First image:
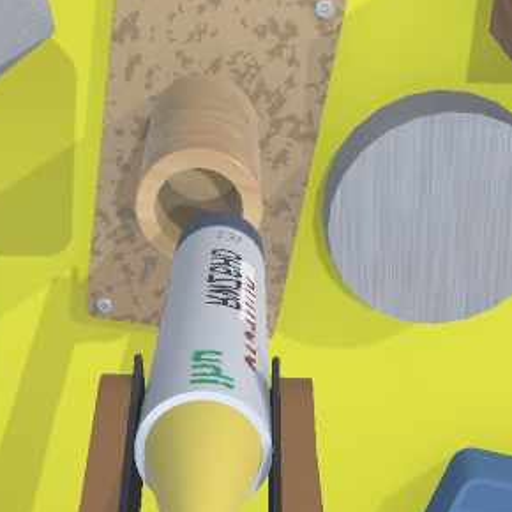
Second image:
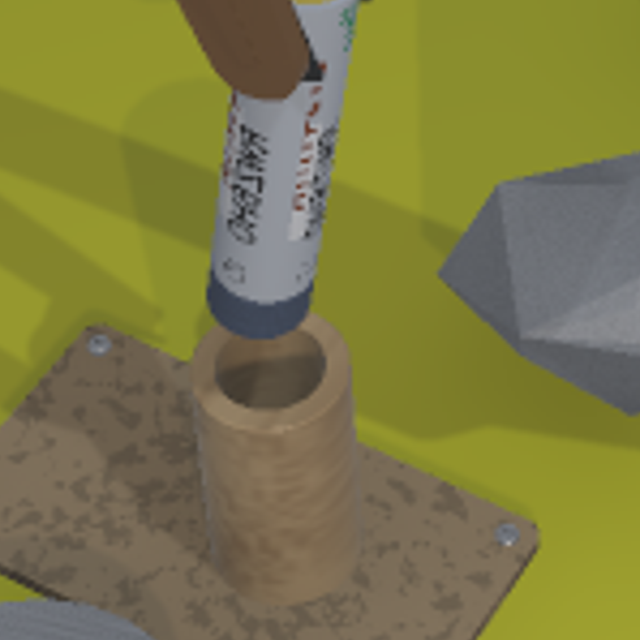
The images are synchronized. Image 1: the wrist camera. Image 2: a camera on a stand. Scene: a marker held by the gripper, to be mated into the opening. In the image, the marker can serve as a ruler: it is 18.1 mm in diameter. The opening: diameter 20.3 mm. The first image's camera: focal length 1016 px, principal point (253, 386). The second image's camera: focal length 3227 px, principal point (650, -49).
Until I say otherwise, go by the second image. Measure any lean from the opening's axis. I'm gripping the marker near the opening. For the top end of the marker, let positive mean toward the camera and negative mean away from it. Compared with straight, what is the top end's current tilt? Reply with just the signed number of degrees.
3.5
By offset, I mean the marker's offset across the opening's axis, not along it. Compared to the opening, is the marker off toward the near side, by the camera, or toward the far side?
Toward the near side, 5.2 mm.
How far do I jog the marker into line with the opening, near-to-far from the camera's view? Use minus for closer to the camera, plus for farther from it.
+5.2 mm
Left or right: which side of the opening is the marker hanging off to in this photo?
left
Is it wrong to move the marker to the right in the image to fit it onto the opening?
No
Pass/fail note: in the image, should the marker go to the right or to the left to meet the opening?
To the right
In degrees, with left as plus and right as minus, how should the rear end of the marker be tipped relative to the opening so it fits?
+8.3°
